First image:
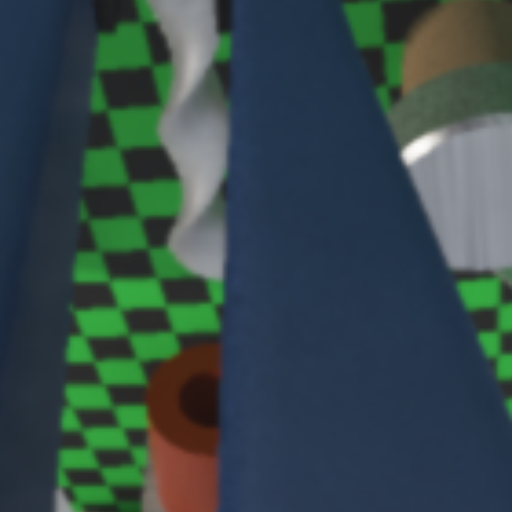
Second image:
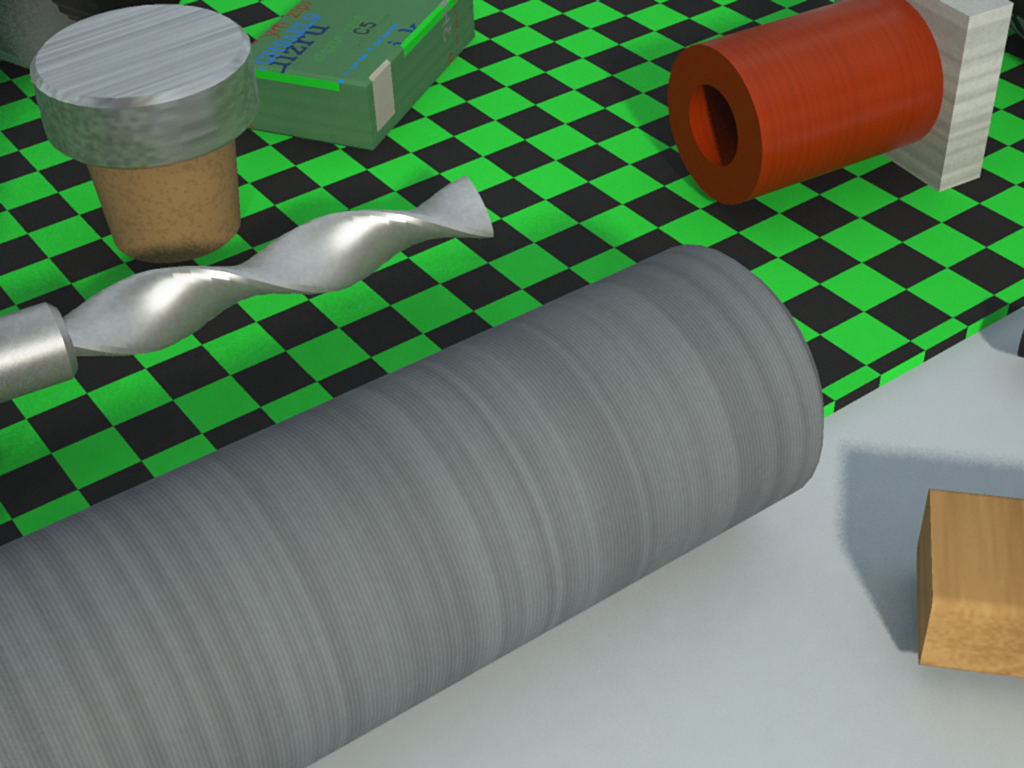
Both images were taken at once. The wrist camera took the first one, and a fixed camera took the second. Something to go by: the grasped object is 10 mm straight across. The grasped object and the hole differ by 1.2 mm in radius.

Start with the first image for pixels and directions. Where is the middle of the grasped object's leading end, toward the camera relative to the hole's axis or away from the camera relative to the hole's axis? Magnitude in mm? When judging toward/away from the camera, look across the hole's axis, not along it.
away, 0.5 mm

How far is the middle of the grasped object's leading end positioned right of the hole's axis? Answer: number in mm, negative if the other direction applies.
-0.5

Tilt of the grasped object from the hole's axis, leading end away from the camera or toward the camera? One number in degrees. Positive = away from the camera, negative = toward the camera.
+0.3

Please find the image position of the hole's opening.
[213, 398]

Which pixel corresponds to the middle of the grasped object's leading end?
[202, 262]

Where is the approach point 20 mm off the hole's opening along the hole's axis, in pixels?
[209, 335]

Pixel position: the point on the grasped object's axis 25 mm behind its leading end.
[195, 153]

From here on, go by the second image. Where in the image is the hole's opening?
[713, 125]

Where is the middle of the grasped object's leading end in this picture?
[477, 206]

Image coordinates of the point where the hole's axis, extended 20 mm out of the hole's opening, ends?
[596, 163]

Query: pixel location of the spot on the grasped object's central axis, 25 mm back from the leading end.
[308, 260]

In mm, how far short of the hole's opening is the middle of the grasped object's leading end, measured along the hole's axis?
39.2 mm

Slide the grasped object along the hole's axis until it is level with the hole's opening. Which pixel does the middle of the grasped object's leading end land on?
[715, 129]

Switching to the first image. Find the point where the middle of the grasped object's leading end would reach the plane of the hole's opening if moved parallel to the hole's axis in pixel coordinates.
[210, 396]

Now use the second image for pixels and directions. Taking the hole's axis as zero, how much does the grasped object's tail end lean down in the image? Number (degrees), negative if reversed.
-0.1
